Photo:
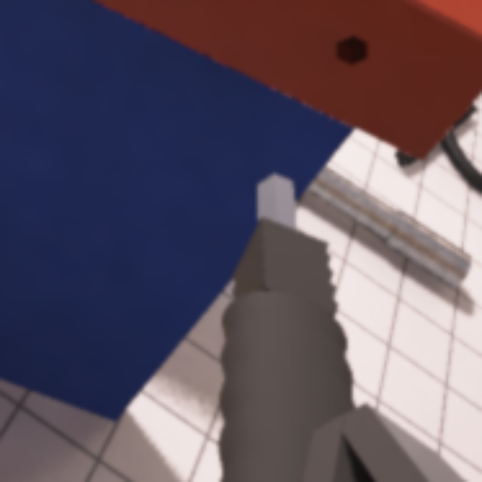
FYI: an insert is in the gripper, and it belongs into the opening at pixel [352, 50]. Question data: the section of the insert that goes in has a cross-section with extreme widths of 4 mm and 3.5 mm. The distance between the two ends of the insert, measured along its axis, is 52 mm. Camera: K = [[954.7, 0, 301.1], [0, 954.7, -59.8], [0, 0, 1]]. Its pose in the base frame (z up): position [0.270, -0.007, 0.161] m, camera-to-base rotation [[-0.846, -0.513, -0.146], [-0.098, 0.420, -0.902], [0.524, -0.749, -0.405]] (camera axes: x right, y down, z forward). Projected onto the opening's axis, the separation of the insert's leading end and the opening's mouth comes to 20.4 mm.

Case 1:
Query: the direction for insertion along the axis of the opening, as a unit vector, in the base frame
[0.12, -0.99, 0.00]
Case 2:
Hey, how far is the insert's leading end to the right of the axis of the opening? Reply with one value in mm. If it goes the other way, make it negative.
-8.5
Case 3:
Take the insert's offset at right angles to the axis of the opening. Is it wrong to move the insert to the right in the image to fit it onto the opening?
No
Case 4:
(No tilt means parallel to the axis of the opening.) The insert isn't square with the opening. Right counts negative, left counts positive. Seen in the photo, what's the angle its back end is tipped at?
-4°
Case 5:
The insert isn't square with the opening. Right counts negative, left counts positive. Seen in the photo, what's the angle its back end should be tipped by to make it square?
4°
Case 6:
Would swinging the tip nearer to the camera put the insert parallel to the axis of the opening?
yes
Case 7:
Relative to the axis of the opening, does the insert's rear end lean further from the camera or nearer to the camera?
nearer
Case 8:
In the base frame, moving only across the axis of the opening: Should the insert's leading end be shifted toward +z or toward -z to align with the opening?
+z
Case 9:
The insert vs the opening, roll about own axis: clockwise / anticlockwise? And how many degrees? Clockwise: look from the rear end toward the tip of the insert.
6 deg anticlockwise
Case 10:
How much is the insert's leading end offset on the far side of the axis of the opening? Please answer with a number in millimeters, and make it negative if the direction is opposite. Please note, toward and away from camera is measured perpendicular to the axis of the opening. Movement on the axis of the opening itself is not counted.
2.1
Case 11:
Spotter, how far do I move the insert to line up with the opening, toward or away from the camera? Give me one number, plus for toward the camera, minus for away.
+2.1 mm
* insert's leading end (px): [275, 190]
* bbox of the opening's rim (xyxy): [336, 36, 368, 64]
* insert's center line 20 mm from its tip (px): [284, 318]
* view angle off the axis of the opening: 35 deg
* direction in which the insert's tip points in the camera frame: [-0.06, -0.25, 0.97]
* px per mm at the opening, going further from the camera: 7.1
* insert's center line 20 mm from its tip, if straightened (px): [270, 367]
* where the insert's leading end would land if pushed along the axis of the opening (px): [279, 67]
